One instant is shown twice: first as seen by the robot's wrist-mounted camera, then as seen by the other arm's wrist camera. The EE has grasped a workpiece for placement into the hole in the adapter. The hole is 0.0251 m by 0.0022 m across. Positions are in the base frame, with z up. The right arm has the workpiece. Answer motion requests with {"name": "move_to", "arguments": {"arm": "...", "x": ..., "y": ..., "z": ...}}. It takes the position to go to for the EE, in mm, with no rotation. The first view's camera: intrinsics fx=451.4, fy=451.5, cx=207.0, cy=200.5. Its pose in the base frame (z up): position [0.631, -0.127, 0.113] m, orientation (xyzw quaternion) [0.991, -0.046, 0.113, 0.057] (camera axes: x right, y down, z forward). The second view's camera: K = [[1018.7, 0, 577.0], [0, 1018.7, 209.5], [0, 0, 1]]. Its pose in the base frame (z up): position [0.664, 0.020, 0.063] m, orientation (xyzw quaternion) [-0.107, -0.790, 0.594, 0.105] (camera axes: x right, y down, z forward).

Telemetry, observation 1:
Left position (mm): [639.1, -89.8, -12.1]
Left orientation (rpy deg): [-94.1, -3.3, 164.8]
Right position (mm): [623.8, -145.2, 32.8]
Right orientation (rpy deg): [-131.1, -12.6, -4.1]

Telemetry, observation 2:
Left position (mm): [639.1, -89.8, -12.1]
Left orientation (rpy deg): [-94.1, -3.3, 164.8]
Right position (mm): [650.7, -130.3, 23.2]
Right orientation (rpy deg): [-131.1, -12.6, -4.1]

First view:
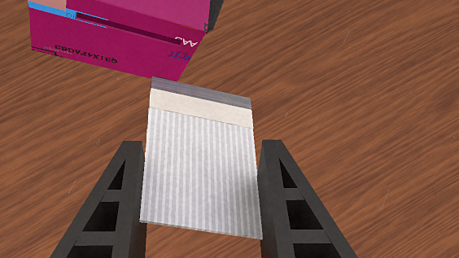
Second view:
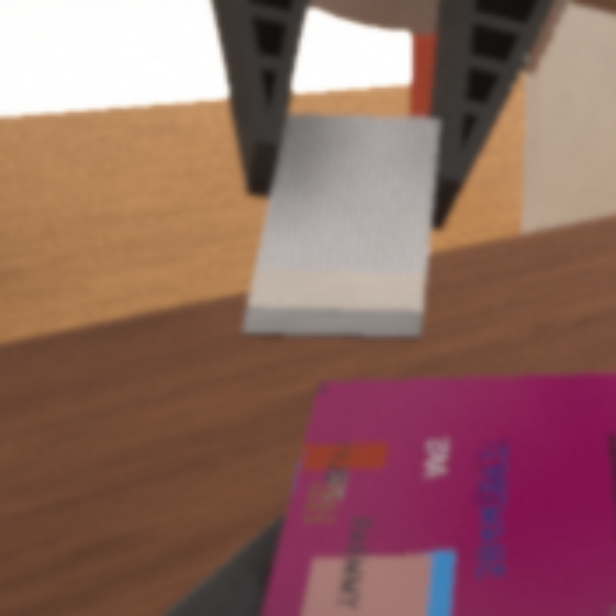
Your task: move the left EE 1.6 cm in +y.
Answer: {"name": "move_to", "arguments": {"arm": "left", "x": 639.1, "y": -73.8, "z": -12.1}}
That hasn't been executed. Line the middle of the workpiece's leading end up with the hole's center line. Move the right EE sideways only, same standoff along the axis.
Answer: {"name": "move_to", "arguments": {"arm": "right", "x": 632.9, "y": -126.6, "z": 20.7}}
